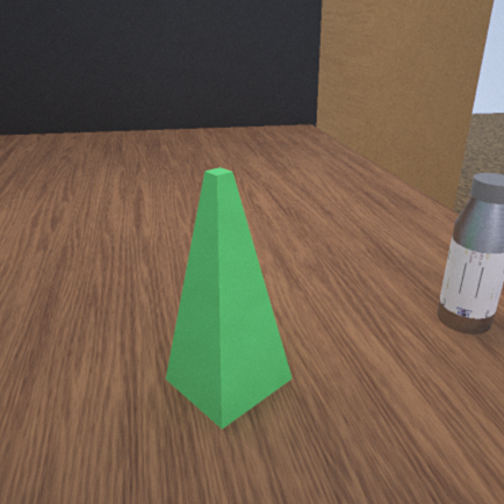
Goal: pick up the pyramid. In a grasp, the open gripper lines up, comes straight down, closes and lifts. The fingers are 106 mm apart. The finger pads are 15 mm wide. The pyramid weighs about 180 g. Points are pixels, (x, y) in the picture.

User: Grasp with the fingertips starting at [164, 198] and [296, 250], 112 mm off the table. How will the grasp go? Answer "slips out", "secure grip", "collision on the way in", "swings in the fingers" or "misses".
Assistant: secure grip
